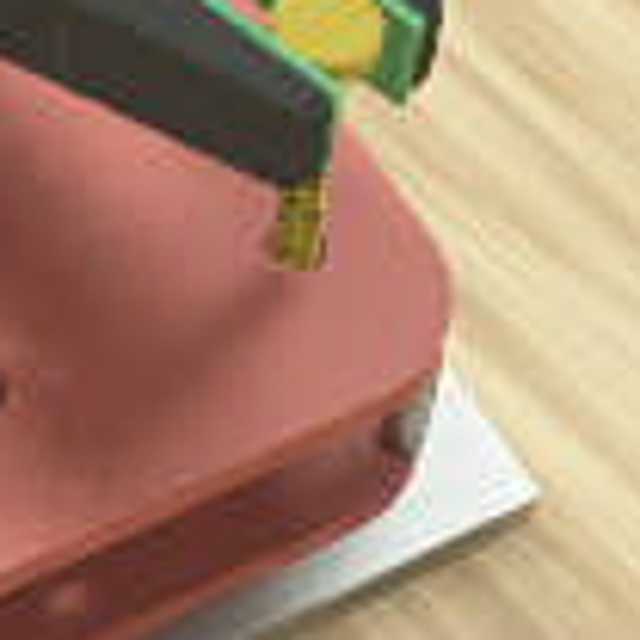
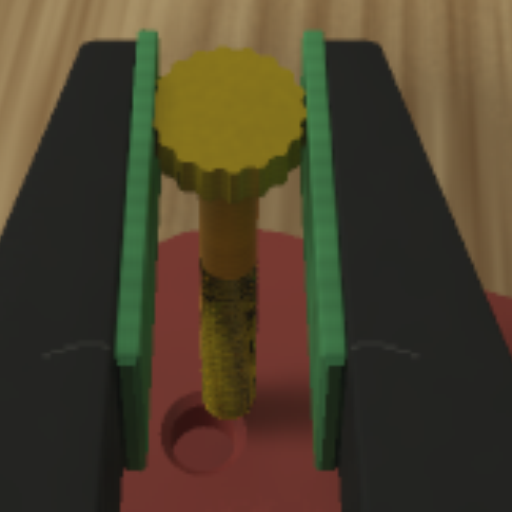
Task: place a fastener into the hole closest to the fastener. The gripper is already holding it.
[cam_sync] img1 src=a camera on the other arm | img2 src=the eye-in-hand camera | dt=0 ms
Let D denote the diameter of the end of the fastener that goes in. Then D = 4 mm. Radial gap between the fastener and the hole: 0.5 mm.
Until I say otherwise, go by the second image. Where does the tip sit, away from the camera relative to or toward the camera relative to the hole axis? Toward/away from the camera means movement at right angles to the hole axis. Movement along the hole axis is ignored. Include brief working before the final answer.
The second image: tip at (228, 395), hole at (203, 432)
The first image: tip at (294, 254), hole at (292, 247)
Let g be the gap along the axis, d the offset away from the second image's camera, and s the offset to the right in the second image
s ≈ 1.9 mm
In the second image it looks 2.4 mm out along the axis: 0.47 g + 0.88 d - 0.02 s = 2.4
In the first image it looks -0.6 mm out along the axis: 0.6 g - 0.44 d - 0.67 s = -0.6
Solving: g = 2.3 mm, d = 1.6 mm
Final answer: Away
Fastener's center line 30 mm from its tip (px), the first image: (324, 40)
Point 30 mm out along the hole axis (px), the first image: (322, 36)
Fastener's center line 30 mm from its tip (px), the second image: (228, 132)
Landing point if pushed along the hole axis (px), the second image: (229, 411)
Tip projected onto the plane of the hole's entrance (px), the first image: (291, 268)
